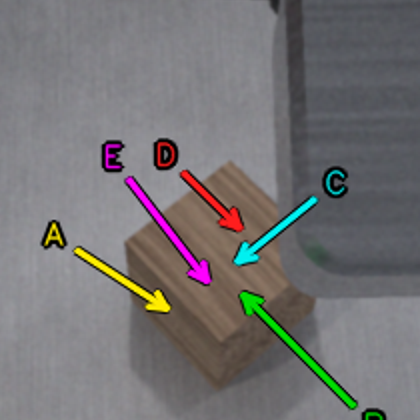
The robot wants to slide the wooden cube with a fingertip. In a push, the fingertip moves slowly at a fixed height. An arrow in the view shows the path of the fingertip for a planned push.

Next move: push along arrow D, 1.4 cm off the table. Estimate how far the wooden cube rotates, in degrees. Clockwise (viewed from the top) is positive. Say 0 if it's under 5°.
25
